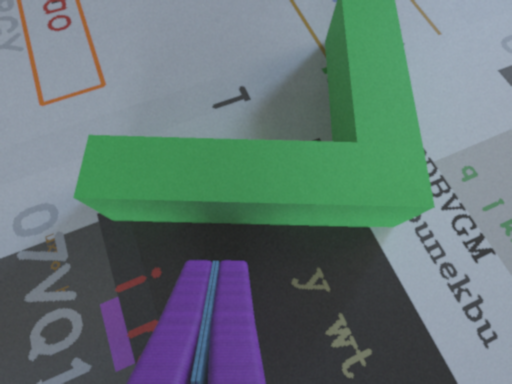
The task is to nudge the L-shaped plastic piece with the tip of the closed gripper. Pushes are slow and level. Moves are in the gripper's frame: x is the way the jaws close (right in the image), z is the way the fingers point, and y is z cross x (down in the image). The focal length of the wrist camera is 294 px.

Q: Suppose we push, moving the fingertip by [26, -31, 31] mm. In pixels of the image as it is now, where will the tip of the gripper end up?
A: [295, 163]

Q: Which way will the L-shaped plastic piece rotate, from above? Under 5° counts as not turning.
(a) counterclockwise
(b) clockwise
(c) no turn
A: c
